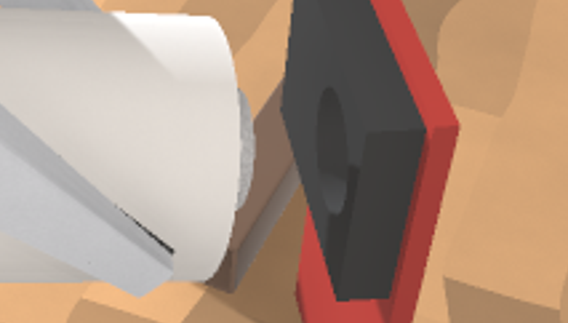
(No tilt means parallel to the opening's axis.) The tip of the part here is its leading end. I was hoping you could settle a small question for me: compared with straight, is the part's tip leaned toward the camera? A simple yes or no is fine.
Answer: No

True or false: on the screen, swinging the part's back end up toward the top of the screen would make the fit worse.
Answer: True

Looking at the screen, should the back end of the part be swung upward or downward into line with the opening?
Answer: downward

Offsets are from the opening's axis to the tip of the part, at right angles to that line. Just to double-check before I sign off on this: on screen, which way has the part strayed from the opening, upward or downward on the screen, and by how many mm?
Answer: Upward, 1.5 mm

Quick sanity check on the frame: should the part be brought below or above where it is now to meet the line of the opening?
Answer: Below

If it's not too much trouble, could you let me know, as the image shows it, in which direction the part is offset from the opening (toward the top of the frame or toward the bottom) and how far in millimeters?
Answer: Toward the top of the frame, 1.5 mm
